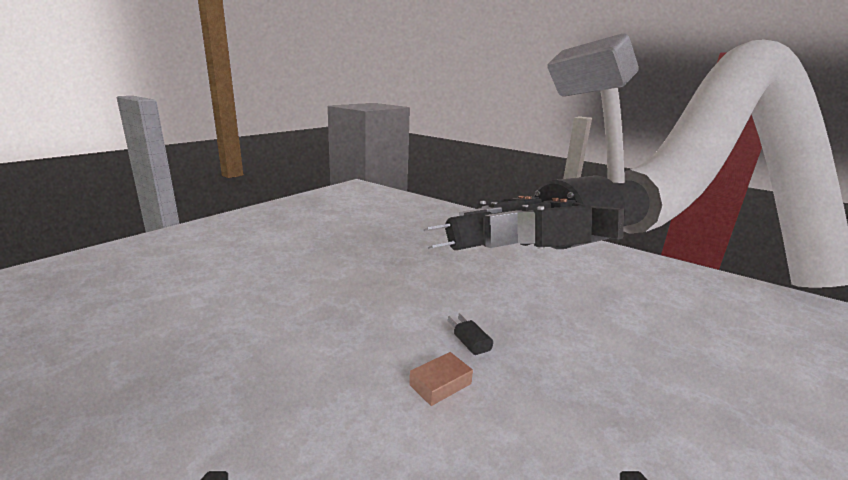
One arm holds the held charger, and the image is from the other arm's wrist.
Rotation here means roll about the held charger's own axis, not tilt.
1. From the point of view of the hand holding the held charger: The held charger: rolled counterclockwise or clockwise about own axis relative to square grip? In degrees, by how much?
20° clockwise

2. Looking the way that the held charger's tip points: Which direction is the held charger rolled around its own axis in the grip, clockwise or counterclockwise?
Clockwise

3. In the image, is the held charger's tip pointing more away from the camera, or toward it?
Toward

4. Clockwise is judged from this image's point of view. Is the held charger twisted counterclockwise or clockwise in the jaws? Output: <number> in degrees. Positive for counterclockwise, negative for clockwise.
20

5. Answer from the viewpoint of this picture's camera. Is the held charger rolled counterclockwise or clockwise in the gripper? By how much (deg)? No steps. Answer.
20° counterclockwise
